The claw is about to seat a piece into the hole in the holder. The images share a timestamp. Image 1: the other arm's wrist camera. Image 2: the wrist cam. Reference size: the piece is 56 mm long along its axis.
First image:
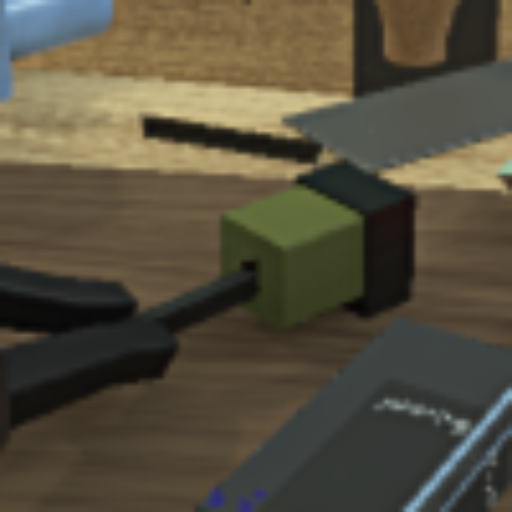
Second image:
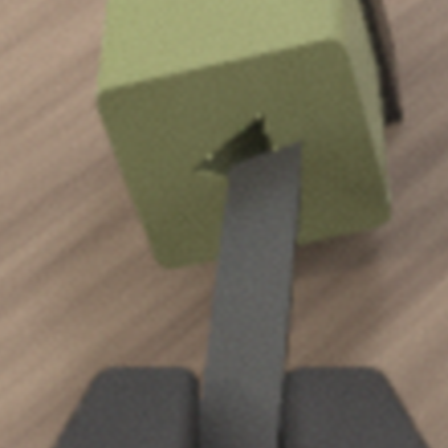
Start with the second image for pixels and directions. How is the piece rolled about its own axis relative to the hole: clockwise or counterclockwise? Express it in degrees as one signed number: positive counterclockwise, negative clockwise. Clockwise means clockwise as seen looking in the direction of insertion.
-15
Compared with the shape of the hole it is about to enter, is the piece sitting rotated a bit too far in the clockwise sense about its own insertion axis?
Yes
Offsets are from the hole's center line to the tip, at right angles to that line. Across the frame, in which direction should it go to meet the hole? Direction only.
left
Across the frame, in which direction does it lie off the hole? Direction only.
right
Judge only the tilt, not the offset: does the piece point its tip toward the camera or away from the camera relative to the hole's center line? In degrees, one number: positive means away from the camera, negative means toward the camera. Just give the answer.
-7
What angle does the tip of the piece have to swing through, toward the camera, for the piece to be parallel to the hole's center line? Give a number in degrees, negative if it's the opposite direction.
-7
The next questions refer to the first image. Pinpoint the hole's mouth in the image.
(252, 272)
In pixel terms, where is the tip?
(253, 279)
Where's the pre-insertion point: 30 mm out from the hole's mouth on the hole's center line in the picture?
(143, 316)
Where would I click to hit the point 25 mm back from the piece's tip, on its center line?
(156, 322)
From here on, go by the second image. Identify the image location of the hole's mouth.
(247, 159)
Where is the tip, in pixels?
(277, 166)
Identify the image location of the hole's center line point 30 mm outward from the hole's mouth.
(247, 385)
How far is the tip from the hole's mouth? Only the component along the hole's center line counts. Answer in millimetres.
2.0 mm
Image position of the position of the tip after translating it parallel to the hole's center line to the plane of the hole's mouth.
(277, 153)
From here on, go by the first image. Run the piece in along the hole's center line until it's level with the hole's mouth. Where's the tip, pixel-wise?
(260, 277)
